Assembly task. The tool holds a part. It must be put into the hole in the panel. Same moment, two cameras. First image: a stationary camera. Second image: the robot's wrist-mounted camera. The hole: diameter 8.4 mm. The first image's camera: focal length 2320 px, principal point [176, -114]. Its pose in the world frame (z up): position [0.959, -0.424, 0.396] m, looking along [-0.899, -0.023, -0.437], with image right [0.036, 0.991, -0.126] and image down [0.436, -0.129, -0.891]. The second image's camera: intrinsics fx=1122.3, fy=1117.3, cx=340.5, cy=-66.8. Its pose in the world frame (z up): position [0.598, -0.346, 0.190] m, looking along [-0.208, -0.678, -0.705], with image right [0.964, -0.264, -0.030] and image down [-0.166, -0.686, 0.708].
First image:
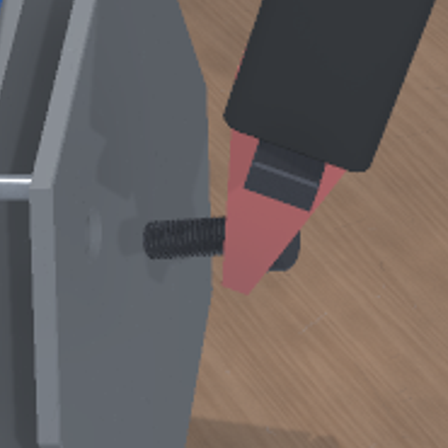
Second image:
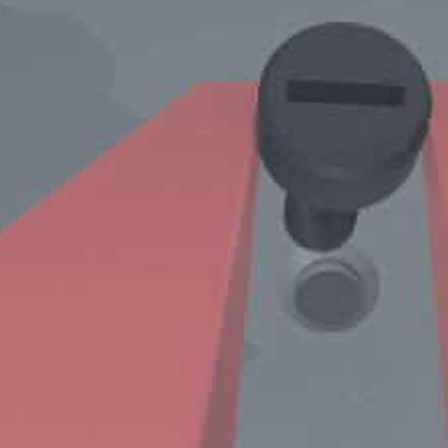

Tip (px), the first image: [150, 240]
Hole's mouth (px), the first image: [93, 235]
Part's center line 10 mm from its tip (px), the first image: [195, 237]
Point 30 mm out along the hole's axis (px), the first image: [235, 239]
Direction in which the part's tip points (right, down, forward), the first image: [-0.90, 0.12, 0.42]
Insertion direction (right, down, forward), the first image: [-0.97, 0.01, 0.26]
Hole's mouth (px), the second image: [328, 284]
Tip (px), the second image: [319, 218]
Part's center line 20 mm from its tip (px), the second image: [335, 142]
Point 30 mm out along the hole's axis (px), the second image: [326, 132]
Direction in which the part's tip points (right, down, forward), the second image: [-0.09, 0.56, 0.82]
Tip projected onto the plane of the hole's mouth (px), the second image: [320, 271]
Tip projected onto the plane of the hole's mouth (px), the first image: [95, 238]
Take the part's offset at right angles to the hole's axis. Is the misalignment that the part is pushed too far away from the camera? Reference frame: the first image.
Yes
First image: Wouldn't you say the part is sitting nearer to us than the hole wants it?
No
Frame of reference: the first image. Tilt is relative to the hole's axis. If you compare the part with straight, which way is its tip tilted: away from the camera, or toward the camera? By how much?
Away from the camera, 11 degrees
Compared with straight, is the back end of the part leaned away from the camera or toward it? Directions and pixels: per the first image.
Toward the camera
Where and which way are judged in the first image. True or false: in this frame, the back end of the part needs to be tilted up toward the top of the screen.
False
